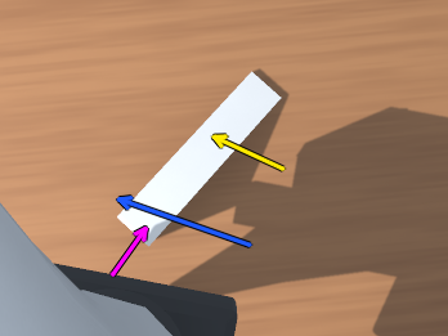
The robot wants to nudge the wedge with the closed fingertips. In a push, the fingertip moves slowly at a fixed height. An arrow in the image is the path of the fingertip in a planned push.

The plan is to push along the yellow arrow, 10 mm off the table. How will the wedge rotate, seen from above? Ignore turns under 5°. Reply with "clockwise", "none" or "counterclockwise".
counterclockwise
